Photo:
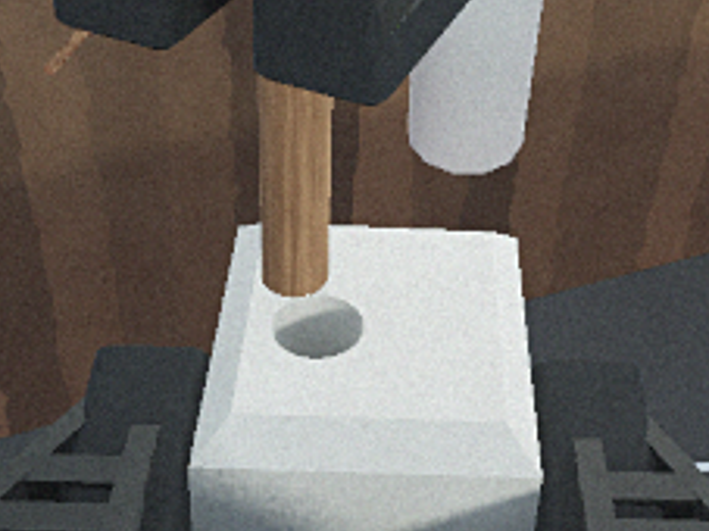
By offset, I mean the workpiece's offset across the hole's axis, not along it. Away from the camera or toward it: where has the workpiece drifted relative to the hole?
Away from it

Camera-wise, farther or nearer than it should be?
Farther

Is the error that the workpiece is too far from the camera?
Yes

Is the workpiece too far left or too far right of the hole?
left

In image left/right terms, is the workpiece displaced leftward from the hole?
Yes
